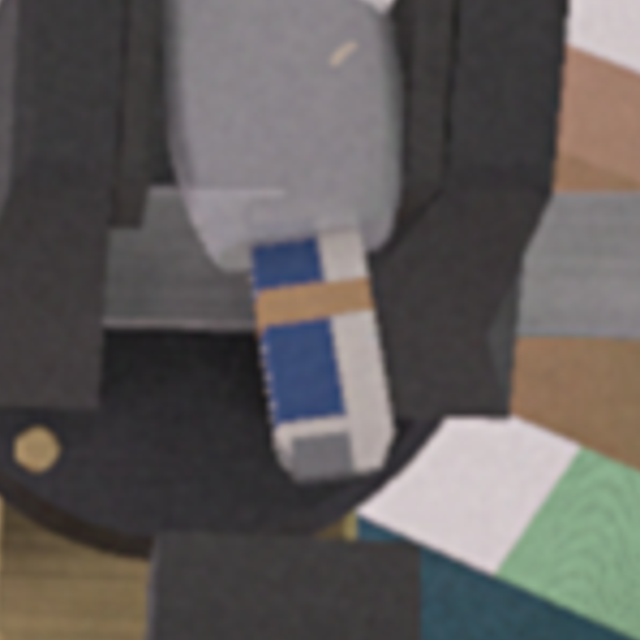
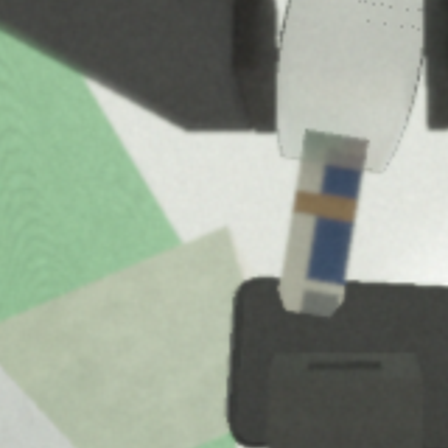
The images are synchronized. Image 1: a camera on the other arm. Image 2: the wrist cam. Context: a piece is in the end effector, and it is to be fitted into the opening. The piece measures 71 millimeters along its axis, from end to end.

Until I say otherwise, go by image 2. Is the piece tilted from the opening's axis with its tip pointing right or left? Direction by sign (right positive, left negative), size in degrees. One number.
-10

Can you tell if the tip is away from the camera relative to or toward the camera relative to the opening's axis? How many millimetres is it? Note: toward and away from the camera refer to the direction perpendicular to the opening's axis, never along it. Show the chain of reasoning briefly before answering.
Tip at (307, 312), opening at (344, 365)
Gap along the axis ≈ 5.3 mm
Pushed straight in, it lands at (308, 366)
Its miss has a component of 0.2 px away from the camera
Scale that way ≈ 2.6 px/mm
Offset = 0.2 / 2.6 = 0.1 mm
=> away, 0.1 mm

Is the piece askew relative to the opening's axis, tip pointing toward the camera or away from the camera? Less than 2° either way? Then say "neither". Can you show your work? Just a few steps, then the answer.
If it were straight, the piece would be seen about 79° from end-on
It's seen about 79° from end-on
Its tail end leans 79 - 79 = 0°
=> neither
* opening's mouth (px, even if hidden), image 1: (275, 558)
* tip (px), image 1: (339, 475)
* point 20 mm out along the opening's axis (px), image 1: (286, 244)
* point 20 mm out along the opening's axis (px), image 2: (342, 162)
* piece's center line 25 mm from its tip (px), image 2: (349, 62)
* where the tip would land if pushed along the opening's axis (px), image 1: (337, 561)
